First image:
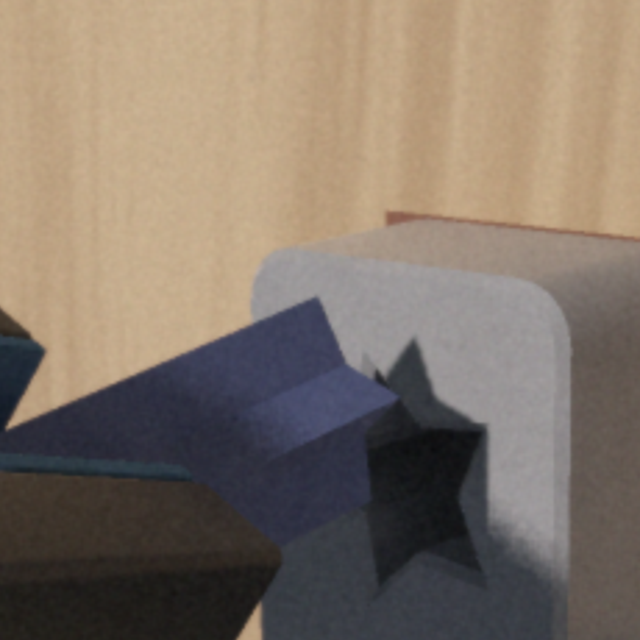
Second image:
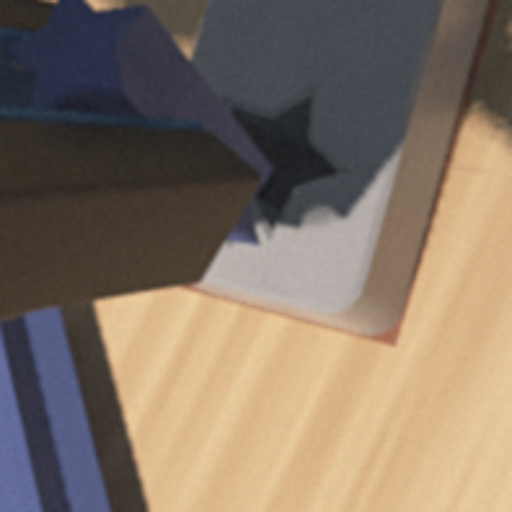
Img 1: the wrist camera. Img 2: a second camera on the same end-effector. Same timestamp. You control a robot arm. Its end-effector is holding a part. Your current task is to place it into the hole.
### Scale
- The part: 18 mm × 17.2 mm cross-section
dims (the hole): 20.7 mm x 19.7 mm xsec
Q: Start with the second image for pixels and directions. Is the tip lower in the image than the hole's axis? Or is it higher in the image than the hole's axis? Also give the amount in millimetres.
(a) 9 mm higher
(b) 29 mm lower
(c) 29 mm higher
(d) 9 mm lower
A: d

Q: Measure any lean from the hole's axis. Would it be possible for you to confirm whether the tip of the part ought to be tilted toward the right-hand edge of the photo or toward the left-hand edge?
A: It ought to be tilted toward the right-hand edge.

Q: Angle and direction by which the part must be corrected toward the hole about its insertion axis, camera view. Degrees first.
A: 25° counterclockwise

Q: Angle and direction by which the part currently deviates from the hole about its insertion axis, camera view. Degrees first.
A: 25° clockwise

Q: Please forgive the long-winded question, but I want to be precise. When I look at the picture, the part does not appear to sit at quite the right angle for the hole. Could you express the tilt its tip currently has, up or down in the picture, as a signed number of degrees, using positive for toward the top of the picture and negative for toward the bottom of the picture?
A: -7°

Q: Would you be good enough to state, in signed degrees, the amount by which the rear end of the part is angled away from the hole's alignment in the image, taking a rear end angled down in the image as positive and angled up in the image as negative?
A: -7°
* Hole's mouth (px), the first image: (398, 487)
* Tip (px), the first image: (325, 397)
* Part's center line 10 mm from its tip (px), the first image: (241, 437)
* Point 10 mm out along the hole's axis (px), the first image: (321, 512)
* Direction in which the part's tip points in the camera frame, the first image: [0.74, -0.35, 0.57]
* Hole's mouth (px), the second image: (269, 156)
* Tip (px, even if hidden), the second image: (215, 206)
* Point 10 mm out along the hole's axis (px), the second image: (243, 136)
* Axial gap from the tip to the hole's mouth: 10 mm
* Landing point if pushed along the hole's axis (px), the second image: (243, 222)
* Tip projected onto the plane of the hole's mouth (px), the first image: (404, 375)
